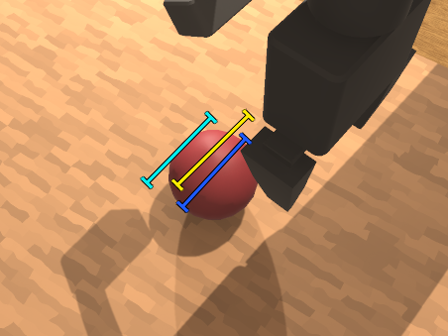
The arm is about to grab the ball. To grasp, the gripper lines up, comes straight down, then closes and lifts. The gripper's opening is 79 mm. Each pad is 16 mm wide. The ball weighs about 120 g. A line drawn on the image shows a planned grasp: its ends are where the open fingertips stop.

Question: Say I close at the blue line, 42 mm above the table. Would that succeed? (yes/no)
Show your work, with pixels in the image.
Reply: Open fingertips: [182, 206] and [245, 138]
Way in: clear.
The fingers overlap it by 31 mm from their tips.
Width at the pads: 70 mm
Once gripped, the pads press on it about 10° from head-on.
Weight: about 120 g
Center of mass: [213, 175], 2 mm horizontally from the middle of where it's gripped
The pads can hold that.
Answer: yes
